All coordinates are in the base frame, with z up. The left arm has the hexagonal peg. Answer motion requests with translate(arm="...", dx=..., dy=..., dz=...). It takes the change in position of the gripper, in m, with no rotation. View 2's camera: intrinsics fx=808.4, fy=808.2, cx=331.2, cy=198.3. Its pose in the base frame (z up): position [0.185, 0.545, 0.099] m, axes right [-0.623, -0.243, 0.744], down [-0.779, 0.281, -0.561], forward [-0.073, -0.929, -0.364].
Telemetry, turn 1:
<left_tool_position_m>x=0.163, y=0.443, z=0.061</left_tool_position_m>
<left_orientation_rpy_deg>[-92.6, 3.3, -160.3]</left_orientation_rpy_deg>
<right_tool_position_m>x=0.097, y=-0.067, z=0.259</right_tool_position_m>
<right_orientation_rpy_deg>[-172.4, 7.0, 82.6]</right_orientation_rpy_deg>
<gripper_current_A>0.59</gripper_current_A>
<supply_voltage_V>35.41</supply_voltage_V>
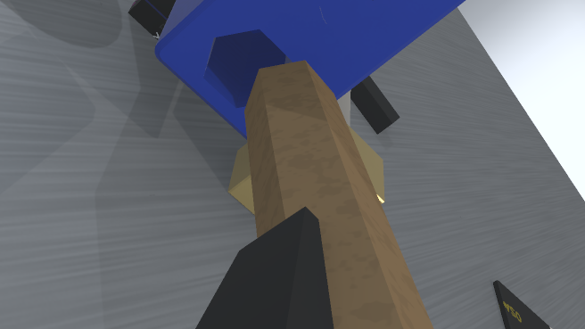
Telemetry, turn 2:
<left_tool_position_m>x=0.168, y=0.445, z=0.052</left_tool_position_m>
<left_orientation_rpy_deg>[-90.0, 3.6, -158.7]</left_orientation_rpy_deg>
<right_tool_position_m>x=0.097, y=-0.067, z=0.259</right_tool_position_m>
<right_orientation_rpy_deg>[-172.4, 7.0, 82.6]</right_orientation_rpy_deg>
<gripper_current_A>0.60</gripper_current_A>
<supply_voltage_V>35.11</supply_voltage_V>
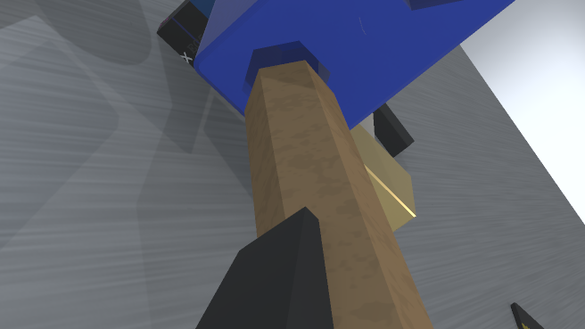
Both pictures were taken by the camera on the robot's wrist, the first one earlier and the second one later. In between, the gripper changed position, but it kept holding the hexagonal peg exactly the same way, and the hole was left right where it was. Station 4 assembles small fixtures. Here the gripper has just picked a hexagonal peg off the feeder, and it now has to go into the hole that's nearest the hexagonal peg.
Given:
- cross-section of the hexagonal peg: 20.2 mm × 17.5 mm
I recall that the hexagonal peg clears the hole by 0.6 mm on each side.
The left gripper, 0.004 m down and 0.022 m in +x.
translate(arm="left", dx=0.022, dy=0.000, dz=-0.004)
